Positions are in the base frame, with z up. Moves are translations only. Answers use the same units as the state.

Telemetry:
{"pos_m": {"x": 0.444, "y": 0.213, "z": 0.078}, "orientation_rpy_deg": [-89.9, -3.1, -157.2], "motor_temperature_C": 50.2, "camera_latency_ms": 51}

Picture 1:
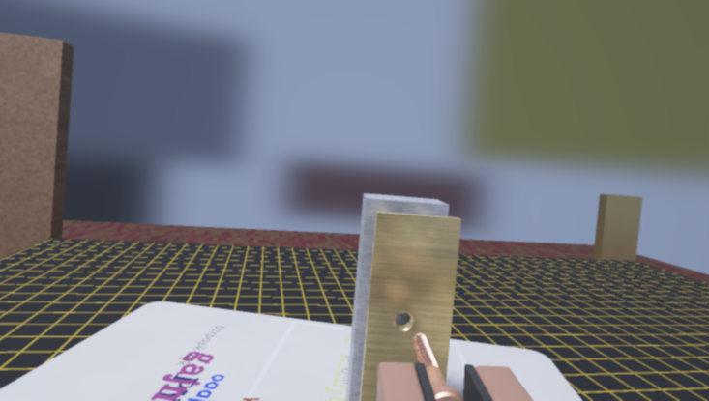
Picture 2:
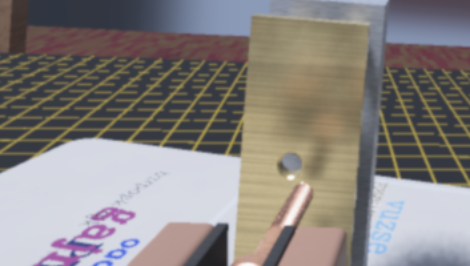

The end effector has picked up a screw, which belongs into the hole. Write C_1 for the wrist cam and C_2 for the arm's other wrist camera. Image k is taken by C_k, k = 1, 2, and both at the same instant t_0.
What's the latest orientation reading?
[-89.9, -3.1, -157.2]
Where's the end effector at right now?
{"x": 0.444, "y": 0.213, "z": 0.078}
